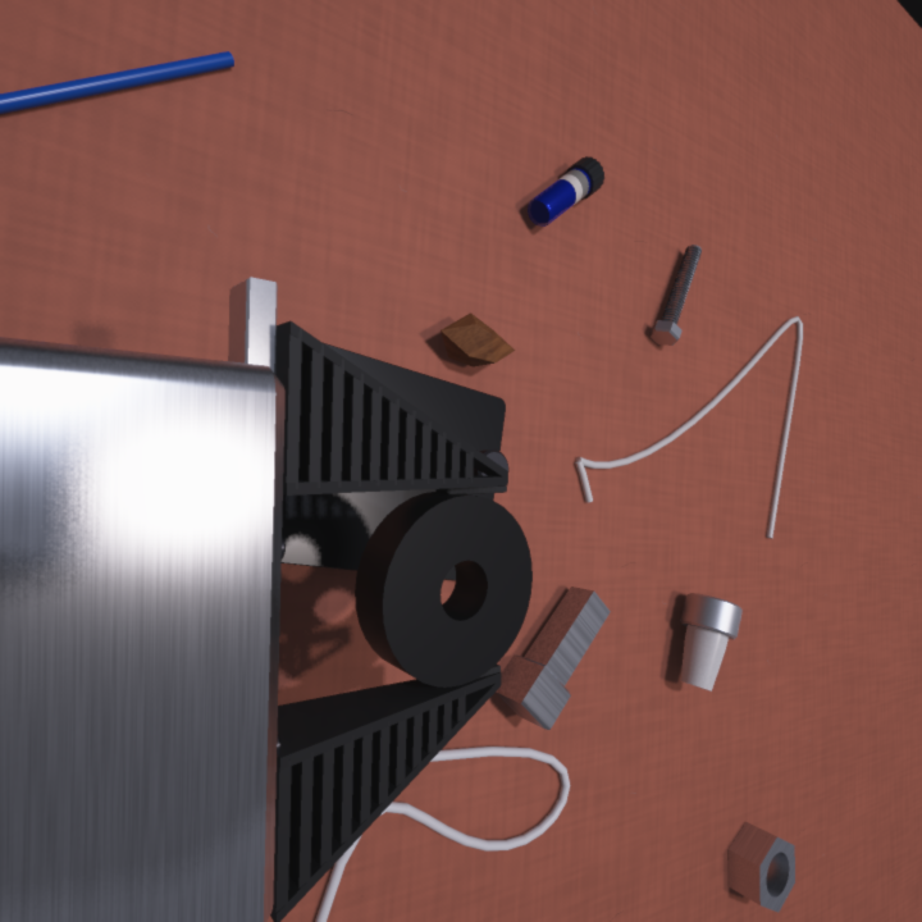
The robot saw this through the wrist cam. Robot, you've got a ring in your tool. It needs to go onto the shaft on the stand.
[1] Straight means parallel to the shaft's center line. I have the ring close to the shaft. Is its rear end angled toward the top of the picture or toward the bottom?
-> Bottom
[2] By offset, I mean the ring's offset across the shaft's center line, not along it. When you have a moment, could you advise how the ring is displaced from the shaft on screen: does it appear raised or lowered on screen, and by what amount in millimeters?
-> Lowered, 32.2 mm
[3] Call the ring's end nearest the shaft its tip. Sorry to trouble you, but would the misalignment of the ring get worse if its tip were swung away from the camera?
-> No
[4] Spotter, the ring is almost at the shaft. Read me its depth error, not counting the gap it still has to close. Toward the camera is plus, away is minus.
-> +25.0 mm
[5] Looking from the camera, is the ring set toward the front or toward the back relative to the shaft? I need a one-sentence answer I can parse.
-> It is set toward the front.
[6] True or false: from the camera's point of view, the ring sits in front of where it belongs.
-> True
